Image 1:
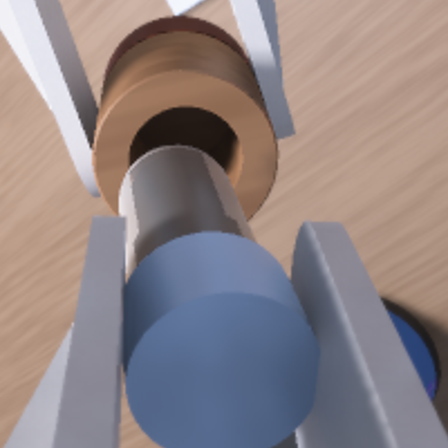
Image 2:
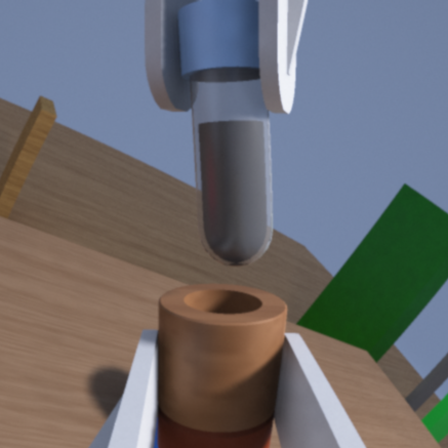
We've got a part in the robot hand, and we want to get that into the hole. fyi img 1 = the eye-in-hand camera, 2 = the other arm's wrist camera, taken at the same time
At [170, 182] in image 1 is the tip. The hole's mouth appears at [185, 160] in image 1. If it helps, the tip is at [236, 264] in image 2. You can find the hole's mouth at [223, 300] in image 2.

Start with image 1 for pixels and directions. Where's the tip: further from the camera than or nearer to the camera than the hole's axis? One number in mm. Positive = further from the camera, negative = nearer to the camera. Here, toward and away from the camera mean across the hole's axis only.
0.0

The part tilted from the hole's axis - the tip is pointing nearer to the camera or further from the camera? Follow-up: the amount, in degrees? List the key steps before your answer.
If it were straight, the part would be seen about 22° from end-on
It's seen about 21° from end-on
Its tail end leans 22 - 21 = 1° nearer to the camera, so its tip points further from the camera
So: further, 1°
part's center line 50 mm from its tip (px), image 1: [216, 348]
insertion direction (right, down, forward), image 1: [0.01, -0.34, 0.94]
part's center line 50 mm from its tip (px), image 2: [225, 39]
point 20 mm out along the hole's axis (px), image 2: [227, 214]
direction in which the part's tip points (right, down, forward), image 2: [0.06, 0.95, 0.29]
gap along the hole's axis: 8.7 mm
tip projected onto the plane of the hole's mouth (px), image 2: [234, 301]
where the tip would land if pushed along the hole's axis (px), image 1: [169, 162]

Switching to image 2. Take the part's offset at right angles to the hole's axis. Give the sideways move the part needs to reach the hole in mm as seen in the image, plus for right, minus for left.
-2.5 mm

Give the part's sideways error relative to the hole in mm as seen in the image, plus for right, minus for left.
+2.5 mm

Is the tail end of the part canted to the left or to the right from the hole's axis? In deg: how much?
left, 5°

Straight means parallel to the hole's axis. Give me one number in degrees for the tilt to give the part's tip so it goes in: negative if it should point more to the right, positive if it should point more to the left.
+5°
